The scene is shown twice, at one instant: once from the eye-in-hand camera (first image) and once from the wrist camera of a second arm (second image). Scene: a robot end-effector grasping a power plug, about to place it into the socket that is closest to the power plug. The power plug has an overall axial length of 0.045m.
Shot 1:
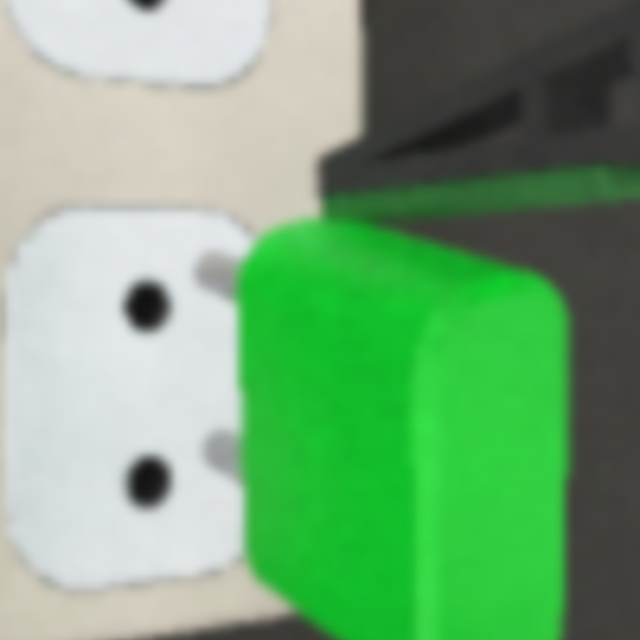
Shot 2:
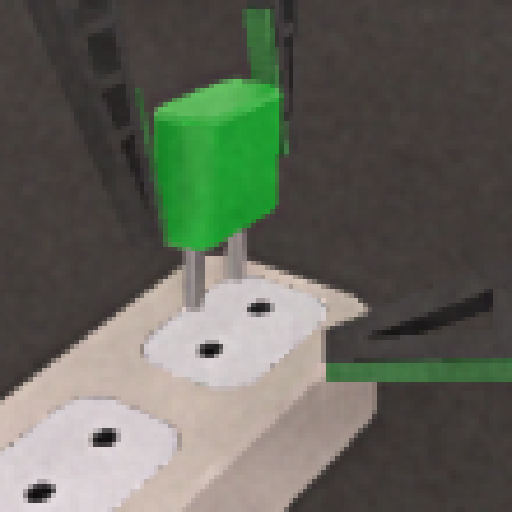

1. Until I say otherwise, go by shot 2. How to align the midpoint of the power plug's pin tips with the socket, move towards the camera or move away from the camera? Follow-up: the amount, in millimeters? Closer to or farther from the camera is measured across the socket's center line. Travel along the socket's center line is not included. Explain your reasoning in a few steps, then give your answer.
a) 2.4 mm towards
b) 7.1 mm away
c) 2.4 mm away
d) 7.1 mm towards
Shot 2: tip at (215, 293), socket at (235, 328)
Shot 1: tip at (213, 359), socket at (148, 394)
Let g be the gap along the axis, d the offset away from shot 2's camera, and s the offset to the right in shot 2
s ≈ -3.5 mm
In shot 2 it looks 8.5 mm out along the axis: 0.81 g + 0.58 d = 8.5
In shot 1 it looks -4.2 mm across the axis (down is positive): 0.63 d + 0.77 s = -4.2
Solving: g = 12.2 mm, d = -2.4 mm
=> c
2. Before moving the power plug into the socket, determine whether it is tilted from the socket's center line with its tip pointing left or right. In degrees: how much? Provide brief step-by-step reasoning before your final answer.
Tip at (215, 293)
30 mm back along its center line: (218, 165)
If it were straight, that would be at (198, 176)
The difference has a component of 21.4 px right
At about 4.71 px/mm, that's 21.4 / 4.71 = 4.5 mm
Its tail end leans asin(4.5 / 30) = 9° that way, so its tip points left
=> Left, 9°
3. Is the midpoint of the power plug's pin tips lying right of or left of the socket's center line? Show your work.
Tip at (215, 293), socket at (235, 328)
Gap along the axis ≈ 12.1 mm
Pushed straight in, it lands at (221, 336)
Its miss has a component of 15.3 px left
Scale that way ≈ 4.32 px/mm
Offset = 15.3 / 4.32 = 3.5 mm
=> Left
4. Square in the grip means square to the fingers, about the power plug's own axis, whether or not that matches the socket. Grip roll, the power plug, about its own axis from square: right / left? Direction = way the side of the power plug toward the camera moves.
Right
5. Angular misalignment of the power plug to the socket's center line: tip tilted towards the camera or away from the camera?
Towards
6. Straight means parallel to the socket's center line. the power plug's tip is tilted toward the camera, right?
yes
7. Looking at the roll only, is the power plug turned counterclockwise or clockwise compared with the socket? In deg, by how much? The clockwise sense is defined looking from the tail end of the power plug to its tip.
Counterclockwise, 10°
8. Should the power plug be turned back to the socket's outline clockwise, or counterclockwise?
clockwise
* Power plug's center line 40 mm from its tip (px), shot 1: (463, 484)
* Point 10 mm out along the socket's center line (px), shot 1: (194, 398)
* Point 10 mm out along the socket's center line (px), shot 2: (230, 293)
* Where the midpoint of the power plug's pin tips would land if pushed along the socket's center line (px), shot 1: (156, 356)
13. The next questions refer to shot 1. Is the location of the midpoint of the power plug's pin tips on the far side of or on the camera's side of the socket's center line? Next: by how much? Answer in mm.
Far side, 0.6 mm
